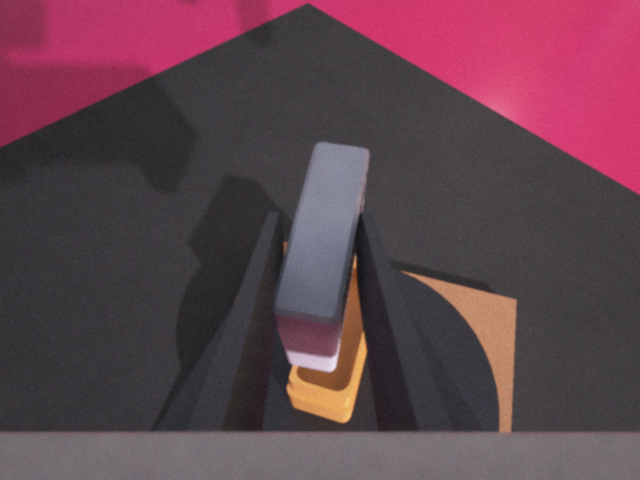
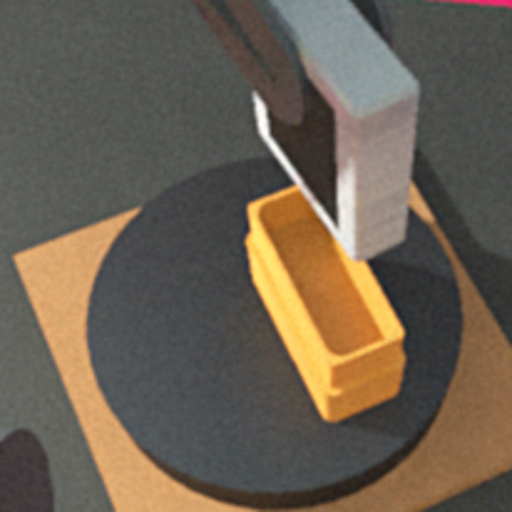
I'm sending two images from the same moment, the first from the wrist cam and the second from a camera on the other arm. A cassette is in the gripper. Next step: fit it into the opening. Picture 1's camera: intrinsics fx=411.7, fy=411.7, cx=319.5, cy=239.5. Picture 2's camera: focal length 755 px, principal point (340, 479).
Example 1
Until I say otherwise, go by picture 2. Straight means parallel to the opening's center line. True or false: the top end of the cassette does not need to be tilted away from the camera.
True
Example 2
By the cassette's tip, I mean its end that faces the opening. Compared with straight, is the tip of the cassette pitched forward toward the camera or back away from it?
The tip is pitched forward toward the camera.
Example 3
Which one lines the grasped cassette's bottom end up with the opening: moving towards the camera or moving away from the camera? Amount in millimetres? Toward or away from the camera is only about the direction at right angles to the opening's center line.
towards, 6.5 mm
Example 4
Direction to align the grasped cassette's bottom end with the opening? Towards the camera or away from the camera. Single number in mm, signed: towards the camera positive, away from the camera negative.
6.5
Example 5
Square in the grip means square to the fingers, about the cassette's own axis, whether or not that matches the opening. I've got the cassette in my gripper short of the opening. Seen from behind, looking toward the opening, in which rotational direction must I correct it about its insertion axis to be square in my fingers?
Counter-clockwise
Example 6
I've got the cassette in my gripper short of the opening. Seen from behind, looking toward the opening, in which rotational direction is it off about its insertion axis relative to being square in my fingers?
Clockwise
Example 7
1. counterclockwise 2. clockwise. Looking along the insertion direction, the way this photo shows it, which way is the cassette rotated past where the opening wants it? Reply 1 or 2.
1
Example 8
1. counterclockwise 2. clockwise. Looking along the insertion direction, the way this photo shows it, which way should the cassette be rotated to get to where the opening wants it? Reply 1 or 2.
2
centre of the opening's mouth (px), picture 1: (339, 317)
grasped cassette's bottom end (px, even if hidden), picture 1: (325, 294)
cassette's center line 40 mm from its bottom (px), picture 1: (325, 234)
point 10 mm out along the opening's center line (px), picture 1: (340, 307)
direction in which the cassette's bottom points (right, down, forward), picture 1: [0.01, 0.50, 0.86]
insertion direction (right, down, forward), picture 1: [0.01, 0.55, 0.84]
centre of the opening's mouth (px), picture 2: (323, 268)
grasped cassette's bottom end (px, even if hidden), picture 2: (330, 184)
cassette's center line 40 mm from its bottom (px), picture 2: (324, 49)
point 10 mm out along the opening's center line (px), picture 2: (323, 248)
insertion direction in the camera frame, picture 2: [-0.01, 0.30, 0.95]
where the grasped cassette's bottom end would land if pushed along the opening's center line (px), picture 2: (329, 249)
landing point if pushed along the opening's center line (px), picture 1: (325, 325)
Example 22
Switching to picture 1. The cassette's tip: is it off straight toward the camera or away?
Away, by 3°.
